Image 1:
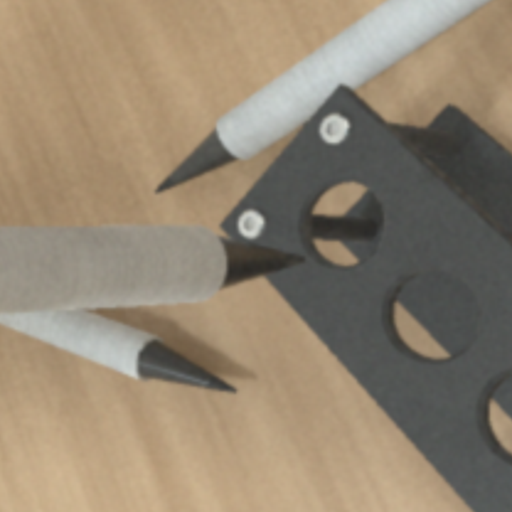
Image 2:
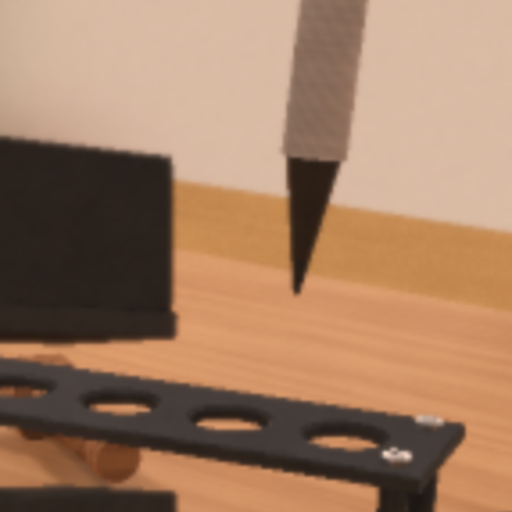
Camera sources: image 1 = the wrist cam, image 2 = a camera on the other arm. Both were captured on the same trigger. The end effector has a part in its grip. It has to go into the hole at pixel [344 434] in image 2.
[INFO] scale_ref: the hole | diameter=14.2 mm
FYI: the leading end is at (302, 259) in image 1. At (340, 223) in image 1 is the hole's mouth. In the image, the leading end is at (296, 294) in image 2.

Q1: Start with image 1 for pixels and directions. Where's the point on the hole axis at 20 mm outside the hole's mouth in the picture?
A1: (271, 219)
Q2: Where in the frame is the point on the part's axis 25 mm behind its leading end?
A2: (186, 263)
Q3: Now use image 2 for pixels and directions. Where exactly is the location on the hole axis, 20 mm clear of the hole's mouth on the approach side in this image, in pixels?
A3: (352, 321)
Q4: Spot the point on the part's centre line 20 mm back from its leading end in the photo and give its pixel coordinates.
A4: (311, 177)
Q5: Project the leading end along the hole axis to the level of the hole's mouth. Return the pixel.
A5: (287, 427)
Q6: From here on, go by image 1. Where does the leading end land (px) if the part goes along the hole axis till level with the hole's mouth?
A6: (384, 261)
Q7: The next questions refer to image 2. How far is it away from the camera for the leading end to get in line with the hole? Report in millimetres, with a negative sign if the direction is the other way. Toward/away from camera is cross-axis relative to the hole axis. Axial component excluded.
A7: -2
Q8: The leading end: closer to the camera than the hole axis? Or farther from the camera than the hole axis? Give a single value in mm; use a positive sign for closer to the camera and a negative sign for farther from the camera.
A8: -2
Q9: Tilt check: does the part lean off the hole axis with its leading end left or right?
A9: Left
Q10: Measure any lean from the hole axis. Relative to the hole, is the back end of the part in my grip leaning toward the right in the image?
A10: Yes
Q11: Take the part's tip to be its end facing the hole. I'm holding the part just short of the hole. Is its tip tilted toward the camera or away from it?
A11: Toward the camera.
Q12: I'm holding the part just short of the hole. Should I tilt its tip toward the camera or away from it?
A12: Away from the camera.
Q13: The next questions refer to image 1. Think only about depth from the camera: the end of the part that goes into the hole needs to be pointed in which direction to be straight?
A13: Away from the camera
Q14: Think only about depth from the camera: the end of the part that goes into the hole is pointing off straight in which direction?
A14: Toward the camera
